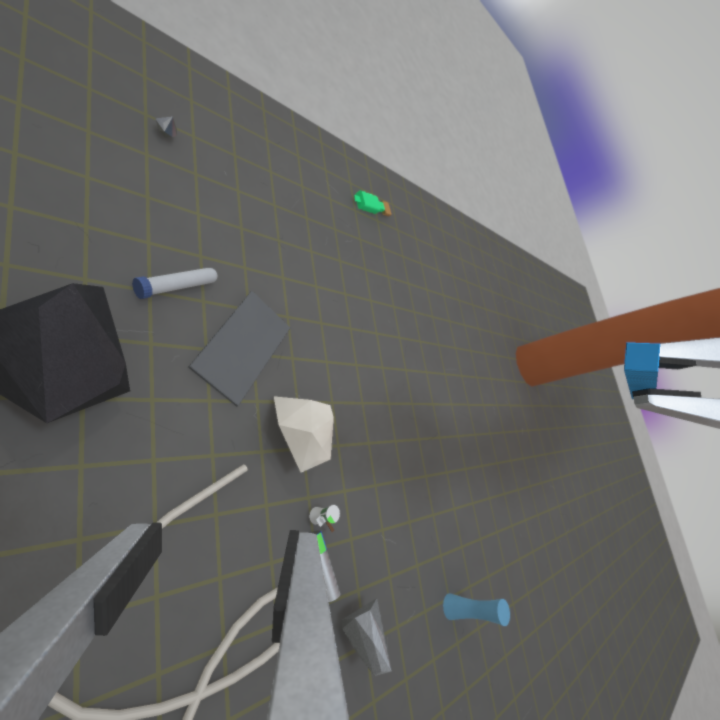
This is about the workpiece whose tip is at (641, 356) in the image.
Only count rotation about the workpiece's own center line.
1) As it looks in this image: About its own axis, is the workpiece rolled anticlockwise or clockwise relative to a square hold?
Clockwise

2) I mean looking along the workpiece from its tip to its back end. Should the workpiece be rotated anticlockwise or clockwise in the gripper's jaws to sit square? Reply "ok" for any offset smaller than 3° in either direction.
Anticlockwise
